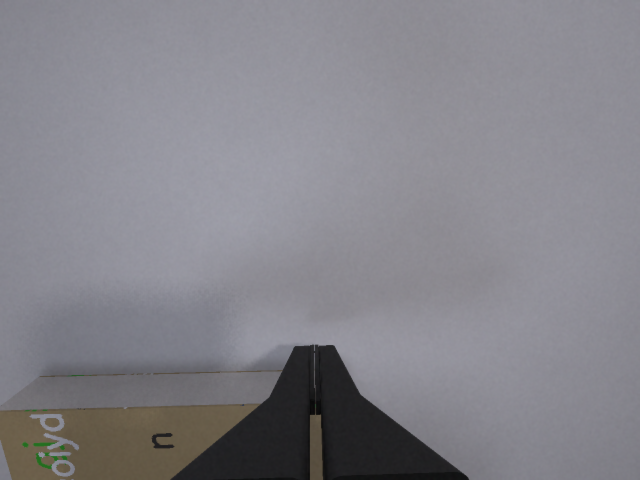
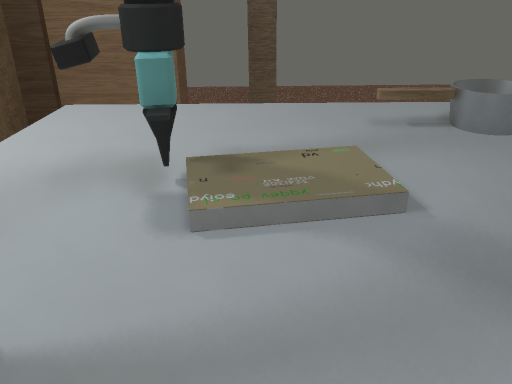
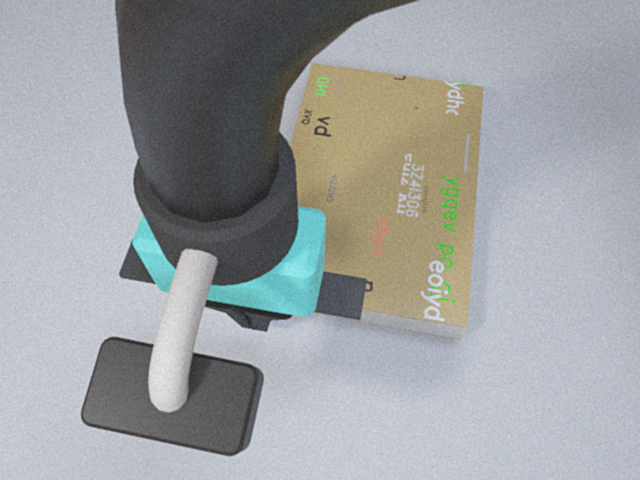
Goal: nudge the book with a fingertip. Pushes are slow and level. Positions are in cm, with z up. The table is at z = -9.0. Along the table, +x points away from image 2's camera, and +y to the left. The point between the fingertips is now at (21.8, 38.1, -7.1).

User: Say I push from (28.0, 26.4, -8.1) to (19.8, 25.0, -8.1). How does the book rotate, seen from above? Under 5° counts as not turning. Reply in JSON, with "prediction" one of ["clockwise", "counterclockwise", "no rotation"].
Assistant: {"prediction": "no rotation"}
